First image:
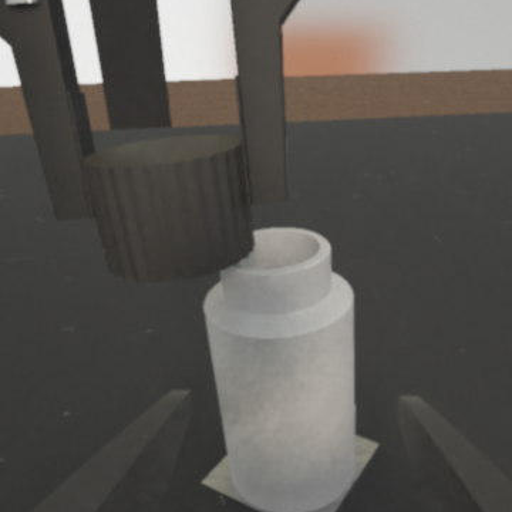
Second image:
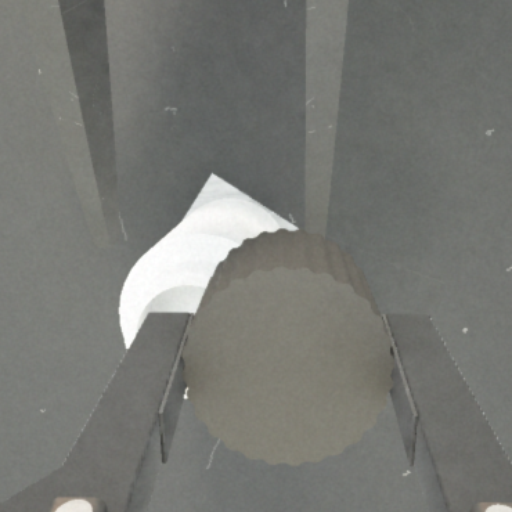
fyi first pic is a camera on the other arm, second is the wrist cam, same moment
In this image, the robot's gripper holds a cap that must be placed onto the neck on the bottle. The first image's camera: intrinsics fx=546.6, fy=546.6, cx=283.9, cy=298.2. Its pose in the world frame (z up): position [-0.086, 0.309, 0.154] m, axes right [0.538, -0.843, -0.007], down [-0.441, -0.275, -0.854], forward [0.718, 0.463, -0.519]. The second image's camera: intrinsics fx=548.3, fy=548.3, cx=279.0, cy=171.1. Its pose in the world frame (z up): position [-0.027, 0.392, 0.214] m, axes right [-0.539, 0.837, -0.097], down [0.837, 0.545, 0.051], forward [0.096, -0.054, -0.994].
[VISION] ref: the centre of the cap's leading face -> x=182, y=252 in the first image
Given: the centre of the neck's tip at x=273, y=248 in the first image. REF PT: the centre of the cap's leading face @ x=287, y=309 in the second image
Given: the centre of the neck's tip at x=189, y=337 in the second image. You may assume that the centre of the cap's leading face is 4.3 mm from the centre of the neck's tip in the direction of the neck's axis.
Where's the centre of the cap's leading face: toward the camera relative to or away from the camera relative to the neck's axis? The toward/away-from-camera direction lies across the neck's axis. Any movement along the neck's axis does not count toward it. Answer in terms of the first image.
toward
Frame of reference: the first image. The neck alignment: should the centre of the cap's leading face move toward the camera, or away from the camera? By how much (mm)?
away, 5 mm
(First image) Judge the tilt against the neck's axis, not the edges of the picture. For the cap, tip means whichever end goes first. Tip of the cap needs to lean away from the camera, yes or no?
Yes
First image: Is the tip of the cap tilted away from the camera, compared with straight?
No
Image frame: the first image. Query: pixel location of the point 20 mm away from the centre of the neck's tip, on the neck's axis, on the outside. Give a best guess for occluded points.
x=268, y=179
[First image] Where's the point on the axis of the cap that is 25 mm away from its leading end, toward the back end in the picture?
x=165, y=158
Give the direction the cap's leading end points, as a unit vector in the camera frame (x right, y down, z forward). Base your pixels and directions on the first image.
[0.09, 0.90, 0.43]
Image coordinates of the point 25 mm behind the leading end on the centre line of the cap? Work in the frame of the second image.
x=287, y=362
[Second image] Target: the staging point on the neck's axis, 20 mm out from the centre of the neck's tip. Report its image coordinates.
x=170, y=375
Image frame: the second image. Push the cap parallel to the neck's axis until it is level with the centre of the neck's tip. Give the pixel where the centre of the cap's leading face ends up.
x=288, y=303
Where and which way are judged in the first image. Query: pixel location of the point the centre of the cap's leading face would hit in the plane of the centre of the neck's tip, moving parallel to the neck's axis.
x=184, y=266
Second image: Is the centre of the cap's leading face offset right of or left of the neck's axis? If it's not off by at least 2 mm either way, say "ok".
right
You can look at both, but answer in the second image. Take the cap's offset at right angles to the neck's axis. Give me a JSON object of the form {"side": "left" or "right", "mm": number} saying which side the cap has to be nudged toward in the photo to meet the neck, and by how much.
{"side": "left", "mm": 21}
